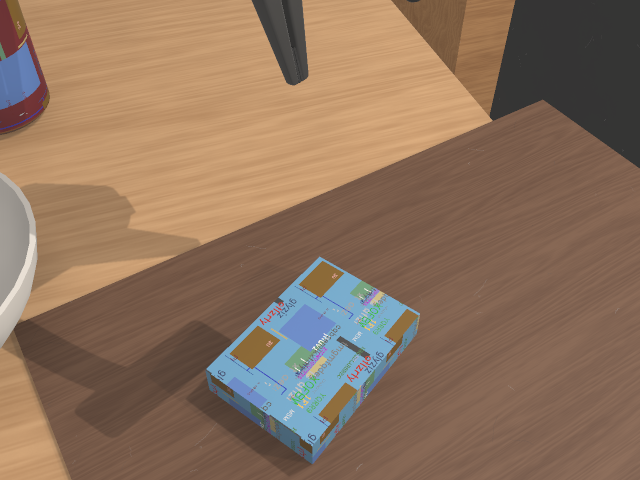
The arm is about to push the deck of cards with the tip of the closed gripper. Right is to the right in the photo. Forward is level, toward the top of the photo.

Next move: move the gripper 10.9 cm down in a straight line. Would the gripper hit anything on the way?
Yes.
